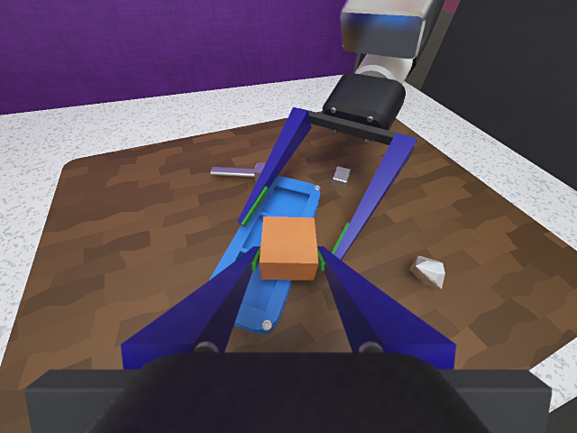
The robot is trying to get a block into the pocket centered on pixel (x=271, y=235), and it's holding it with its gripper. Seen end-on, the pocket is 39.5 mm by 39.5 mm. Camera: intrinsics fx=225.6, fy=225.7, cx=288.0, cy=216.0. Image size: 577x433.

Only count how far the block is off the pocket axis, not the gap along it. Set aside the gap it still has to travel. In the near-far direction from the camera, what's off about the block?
It's too near the camera.
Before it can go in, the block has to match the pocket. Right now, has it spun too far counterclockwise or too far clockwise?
counterclockwise
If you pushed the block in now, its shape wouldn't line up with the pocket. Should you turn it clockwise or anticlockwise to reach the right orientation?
Turn it clockwise.
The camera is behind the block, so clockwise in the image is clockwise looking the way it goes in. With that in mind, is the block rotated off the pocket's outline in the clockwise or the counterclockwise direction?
It's rotated off in the counterclockwise direction.
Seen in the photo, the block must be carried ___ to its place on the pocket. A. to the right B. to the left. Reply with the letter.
B
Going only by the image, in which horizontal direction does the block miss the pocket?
Rightward
